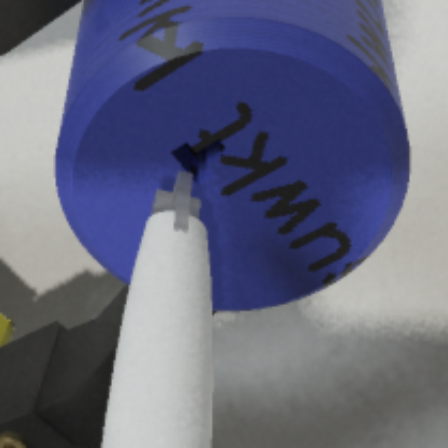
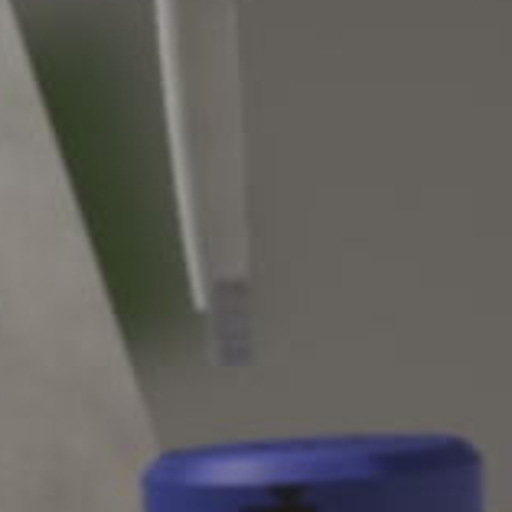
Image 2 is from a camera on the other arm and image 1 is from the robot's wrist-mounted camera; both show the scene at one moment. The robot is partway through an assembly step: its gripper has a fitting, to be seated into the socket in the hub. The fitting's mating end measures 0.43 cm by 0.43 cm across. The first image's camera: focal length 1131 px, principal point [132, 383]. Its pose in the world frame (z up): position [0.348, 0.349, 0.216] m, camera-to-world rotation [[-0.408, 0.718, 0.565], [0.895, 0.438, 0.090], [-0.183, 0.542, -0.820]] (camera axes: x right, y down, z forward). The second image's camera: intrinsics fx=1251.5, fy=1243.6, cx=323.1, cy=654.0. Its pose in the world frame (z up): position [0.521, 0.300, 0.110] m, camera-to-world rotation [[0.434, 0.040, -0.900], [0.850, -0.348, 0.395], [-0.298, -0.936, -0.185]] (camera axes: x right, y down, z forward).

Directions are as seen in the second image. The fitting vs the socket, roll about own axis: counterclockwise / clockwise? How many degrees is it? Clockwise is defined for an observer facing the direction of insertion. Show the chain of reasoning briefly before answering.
Across its tip, its midline runs from [209, 367] to [243, 364]
Matched to the socket, that would run from [206, 367] to [246, 364]
So it's rolled about 40° counterclockwise
Answer: counterclockwise, 40°
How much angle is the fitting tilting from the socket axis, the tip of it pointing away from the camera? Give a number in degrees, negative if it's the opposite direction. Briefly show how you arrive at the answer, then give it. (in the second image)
Tip at [226, 366]
30 mm back along its center line: [200, 65]
If it were straight, that would be at [204, 67]
The difference has a component of 1.5 px toward the camera
At about 2.27 px/mm, that's 1.5 / 2.27 = 0.7 mm
Its rear end leans asin(0.7 / 30) = 1° that way, so its tip points away from the camera
Answer: 1
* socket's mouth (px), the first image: [203, 157]
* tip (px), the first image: [180, 189]
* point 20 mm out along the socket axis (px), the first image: [200, 286]
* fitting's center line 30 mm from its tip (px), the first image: [158, 424]
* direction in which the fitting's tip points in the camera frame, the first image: [0.08, -0.72, 0.69]
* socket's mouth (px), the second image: [263, 448]
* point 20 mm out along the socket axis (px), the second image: [250, 258]
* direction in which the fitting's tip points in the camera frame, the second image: [0.07, 0.96, 0.25]
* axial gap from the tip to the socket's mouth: 9.1 mm
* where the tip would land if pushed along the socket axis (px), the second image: [232, 450]
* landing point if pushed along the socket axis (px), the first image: [182, 135]
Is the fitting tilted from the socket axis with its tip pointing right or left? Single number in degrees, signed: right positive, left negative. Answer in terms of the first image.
1
